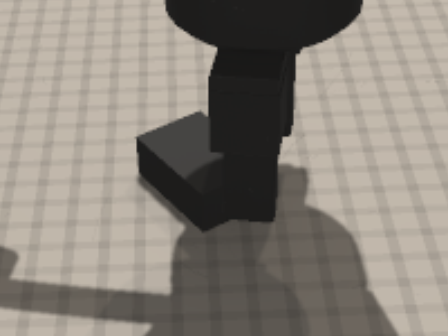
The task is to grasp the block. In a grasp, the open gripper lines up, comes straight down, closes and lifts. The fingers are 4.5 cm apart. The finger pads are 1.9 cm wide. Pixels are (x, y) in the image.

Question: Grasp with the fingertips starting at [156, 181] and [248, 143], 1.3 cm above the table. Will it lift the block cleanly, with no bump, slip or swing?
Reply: Yes.
